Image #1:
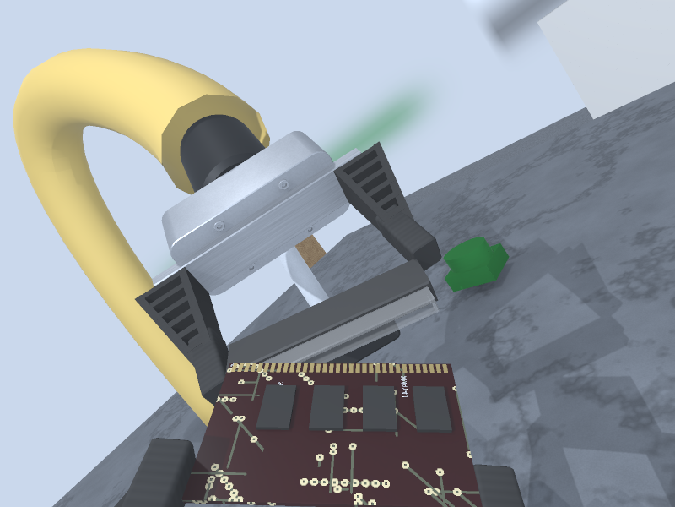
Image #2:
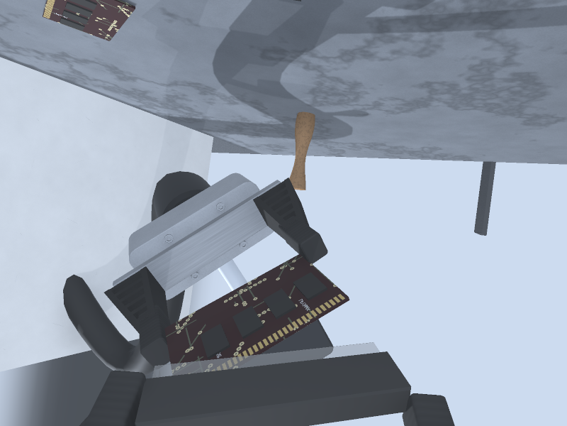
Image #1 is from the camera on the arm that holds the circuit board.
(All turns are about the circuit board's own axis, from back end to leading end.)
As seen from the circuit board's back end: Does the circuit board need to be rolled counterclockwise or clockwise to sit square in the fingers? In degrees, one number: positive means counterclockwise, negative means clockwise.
-6
